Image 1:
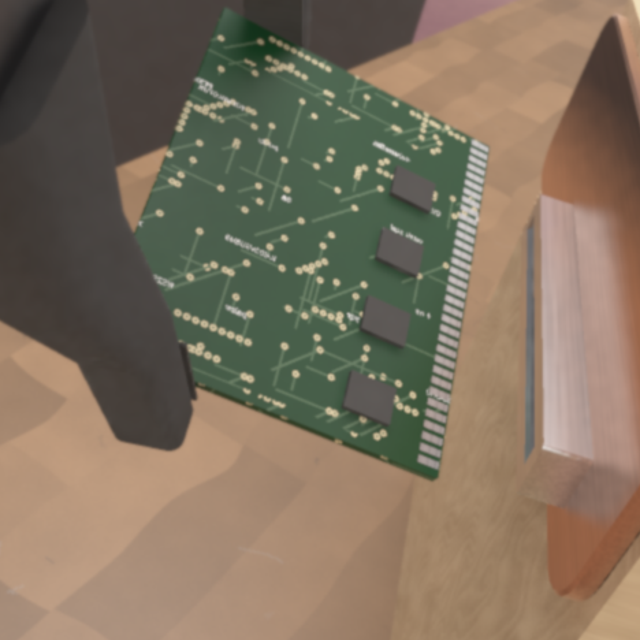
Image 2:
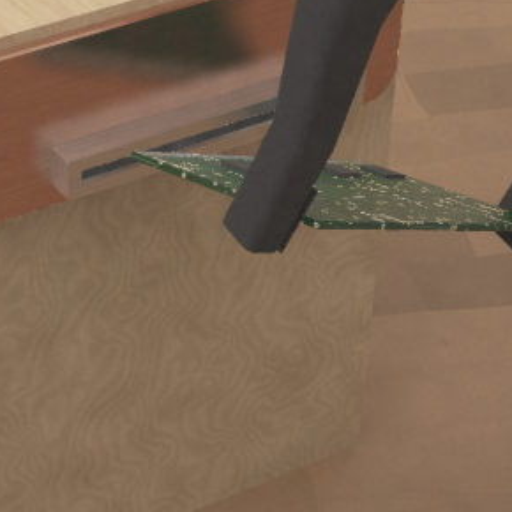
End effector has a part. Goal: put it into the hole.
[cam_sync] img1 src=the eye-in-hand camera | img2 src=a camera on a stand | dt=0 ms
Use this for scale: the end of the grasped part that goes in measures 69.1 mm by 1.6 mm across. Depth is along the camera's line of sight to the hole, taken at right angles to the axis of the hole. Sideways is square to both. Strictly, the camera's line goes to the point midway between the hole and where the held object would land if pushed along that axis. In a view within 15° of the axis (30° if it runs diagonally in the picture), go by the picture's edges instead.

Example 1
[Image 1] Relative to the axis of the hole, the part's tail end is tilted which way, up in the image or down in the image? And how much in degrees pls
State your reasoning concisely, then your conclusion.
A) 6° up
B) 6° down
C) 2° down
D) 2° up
Leading end at (465, 296)
50 mm back along its center line: (192, 168)
If it were straight, that would be at (184, 204)
The difference has a component of 34.9 px up in the image
At about 6.24 px/mm, that's 34.9 / 6.24 = 5.6 mm
Its tail end leans asin(5.6 / 50) = 6° that way, so its leading end points down in the image
=> A
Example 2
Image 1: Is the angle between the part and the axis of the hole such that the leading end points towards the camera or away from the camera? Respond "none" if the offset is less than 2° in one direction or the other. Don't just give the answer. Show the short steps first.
If it were straight, the part would be seen about 82° from end-on
It's seen about 68° from end-on
Its tail end leans 82 - 68 = 14° towards the camera, so its leading end points away from the camera
=> away
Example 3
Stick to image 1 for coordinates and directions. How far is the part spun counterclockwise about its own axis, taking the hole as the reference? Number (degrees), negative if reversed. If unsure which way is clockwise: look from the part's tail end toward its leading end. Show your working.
Across its leading end, its midline runs from (437, 472) to (487, 154)
Matched to the hole, that would run from (484, 432) to (450, 199)
So it's rolled about 22° clockwise
=> -22
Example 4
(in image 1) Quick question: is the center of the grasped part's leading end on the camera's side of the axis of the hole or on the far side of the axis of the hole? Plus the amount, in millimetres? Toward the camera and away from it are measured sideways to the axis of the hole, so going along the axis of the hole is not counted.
0.0 mm
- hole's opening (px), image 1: (530, 317)
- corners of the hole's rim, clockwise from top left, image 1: (532, 219), (532, 443), (526, 454), (528, 229)
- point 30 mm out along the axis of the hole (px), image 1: (362, 262)
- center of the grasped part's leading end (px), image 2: (251, 159)
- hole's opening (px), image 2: (221, 133)
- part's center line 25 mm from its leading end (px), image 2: (333, 188)
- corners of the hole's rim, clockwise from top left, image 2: (86, 171), (348, 88), (347, 96), (86, 180)
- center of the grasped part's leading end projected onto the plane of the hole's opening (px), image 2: (221, 133)
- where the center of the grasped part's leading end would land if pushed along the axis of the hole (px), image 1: (530, 318)
